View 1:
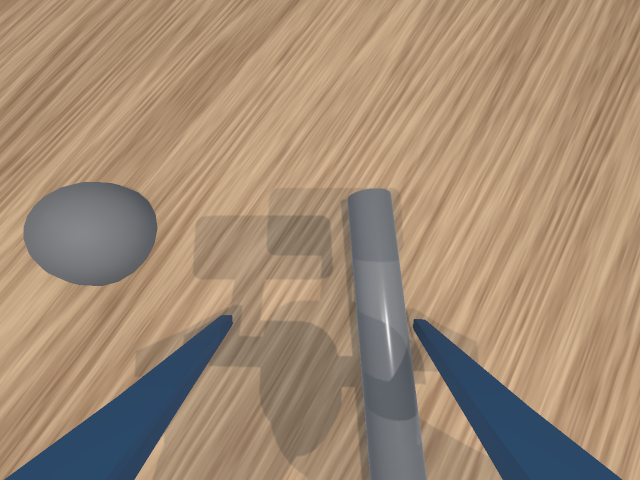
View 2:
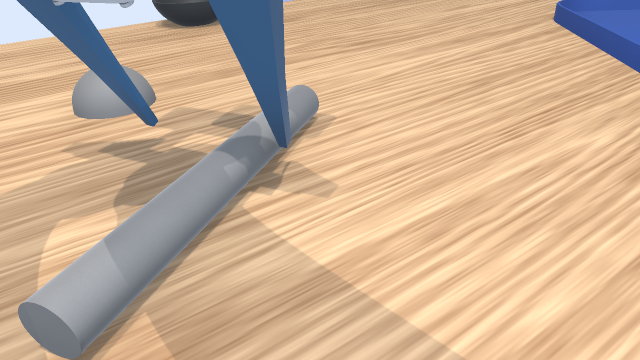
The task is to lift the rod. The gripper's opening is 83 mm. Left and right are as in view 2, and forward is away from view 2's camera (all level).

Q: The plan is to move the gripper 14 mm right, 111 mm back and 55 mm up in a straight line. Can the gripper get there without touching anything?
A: Yes
